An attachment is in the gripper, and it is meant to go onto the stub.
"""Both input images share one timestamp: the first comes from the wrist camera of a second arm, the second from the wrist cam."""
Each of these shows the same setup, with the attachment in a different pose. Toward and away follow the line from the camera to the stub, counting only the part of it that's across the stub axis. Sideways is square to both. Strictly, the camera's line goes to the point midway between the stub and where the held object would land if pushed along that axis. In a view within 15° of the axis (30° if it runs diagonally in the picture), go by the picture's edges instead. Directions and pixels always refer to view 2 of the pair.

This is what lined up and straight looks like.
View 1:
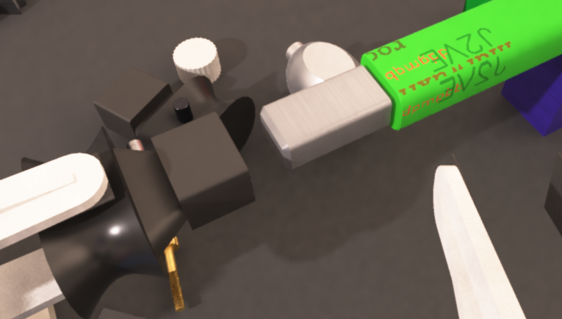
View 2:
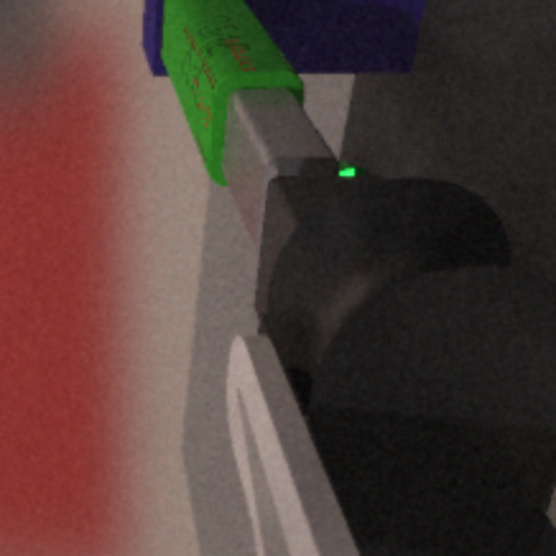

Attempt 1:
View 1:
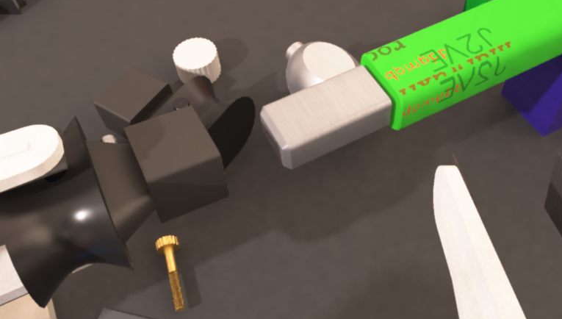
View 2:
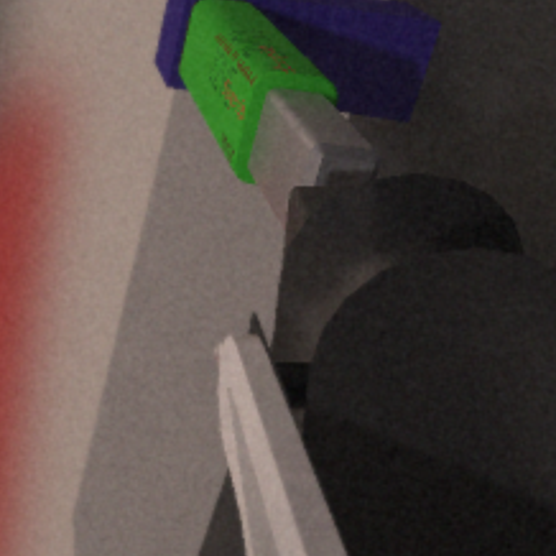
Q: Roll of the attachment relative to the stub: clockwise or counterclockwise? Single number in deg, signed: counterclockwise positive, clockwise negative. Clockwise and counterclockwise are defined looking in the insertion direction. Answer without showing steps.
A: 9
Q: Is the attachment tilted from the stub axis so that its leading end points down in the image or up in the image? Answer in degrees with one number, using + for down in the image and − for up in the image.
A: 0
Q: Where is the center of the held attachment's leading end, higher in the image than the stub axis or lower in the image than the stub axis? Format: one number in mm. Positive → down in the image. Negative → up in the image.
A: 3
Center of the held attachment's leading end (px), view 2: (340, 257)

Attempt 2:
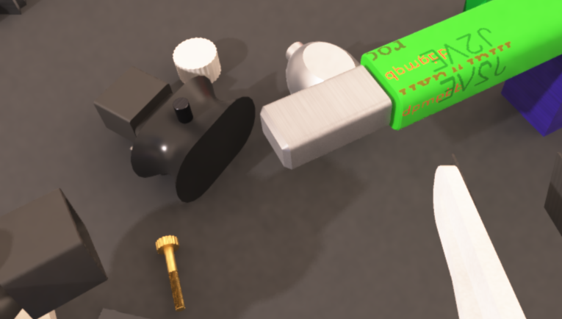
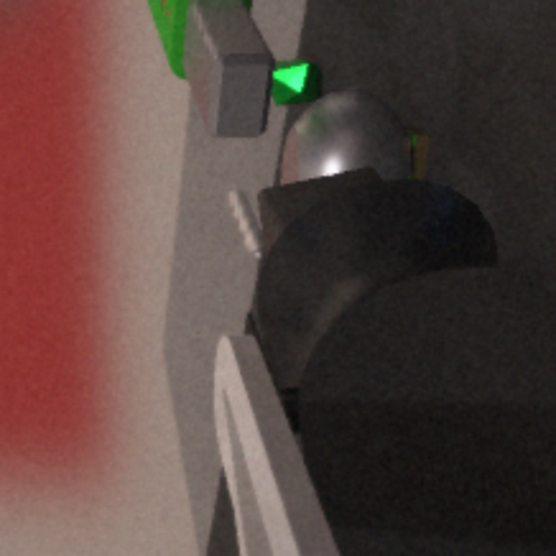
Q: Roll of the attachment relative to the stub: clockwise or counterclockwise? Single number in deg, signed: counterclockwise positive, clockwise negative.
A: 12
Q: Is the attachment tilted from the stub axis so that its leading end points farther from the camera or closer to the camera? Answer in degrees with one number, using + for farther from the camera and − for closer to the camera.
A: 5
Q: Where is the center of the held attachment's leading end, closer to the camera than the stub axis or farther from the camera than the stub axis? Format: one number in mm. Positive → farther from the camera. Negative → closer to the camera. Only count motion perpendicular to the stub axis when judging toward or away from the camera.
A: -2
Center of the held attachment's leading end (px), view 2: (322, 245)

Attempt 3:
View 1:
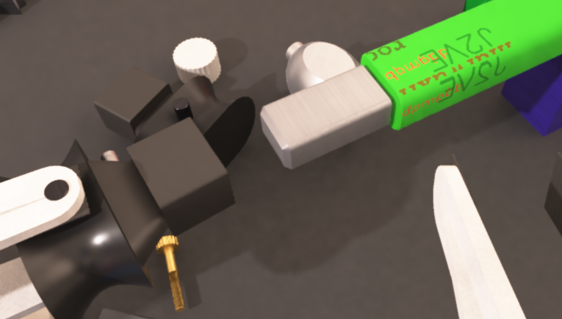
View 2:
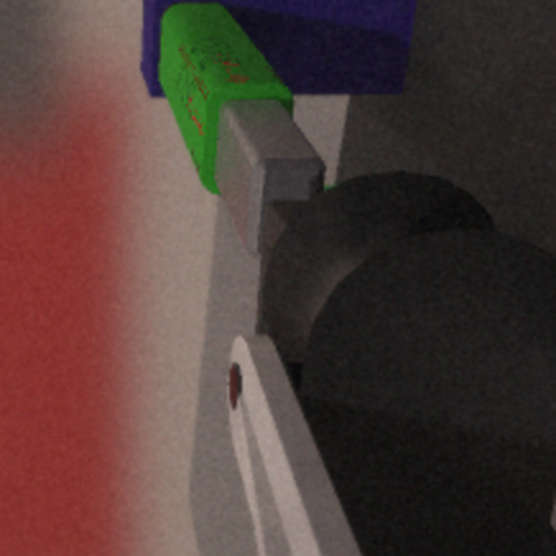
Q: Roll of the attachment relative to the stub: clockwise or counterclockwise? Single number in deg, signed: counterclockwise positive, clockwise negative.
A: 0
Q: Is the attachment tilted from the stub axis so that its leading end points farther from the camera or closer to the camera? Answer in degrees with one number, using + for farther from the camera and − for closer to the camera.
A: 5
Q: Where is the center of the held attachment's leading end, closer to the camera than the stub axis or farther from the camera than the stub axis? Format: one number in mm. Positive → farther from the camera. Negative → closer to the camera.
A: 3
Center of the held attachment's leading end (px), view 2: (316, 272)
